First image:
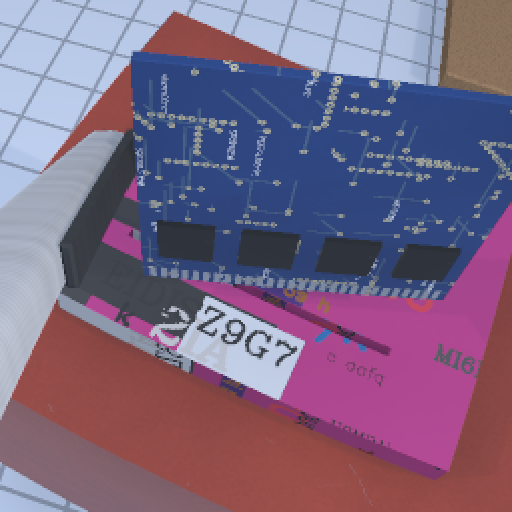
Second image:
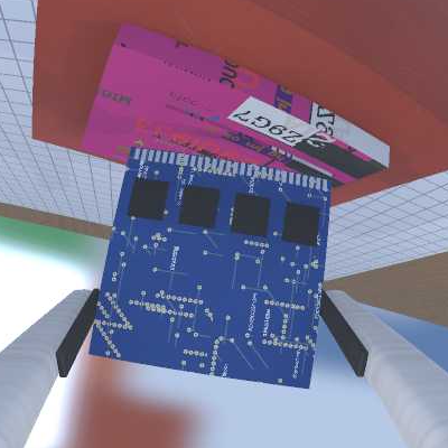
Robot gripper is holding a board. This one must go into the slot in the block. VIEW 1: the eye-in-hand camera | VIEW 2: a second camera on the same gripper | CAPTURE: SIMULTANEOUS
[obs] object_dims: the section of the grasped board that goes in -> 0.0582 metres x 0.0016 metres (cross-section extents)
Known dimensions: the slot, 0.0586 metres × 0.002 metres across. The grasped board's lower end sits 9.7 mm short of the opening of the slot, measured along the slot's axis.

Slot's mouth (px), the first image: [257, 293]
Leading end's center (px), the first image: [295, 286]
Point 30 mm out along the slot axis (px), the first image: [283, 214]
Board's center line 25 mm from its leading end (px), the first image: [317, 219]
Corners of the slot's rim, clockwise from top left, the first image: [134, 229], [388, 347], [385, 355], [129, 236]
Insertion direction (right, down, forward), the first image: [-0.21, 0.60, 0.77]
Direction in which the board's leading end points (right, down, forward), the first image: [-0.17, 0.59, 0.79]
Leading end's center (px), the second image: [232, 161]
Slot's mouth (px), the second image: [257, 141]
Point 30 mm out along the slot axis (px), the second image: [239, 235]
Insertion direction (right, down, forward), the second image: [0.20, -0.97, 0.10]
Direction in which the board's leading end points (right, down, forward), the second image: [0.16, -0.98, 0.13]
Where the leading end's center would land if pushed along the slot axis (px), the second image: [238, 132]
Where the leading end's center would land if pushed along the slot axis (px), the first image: [286, 308]

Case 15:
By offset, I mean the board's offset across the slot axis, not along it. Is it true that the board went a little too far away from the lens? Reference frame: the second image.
No

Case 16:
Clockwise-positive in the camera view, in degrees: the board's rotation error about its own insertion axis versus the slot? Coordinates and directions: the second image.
-21.1°

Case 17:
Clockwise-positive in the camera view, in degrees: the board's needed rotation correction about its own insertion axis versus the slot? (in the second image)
21.1°

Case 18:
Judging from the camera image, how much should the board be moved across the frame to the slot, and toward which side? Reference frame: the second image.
6.0 mm toward the right

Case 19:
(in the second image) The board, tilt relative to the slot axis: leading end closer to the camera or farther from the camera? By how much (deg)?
1.2 deg farther

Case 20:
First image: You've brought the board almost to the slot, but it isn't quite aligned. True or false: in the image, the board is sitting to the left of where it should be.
False

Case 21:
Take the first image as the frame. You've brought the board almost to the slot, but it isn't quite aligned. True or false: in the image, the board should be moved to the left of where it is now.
True
